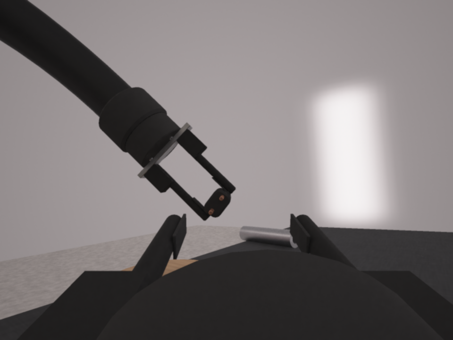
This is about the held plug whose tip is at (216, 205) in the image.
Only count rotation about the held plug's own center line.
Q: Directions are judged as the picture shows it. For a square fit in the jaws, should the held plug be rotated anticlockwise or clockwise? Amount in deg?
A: Clockwise, 6 degrees
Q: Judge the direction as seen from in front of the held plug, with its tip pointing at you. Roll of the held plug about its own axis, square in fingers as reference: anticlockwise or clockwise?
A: Anticlockwise
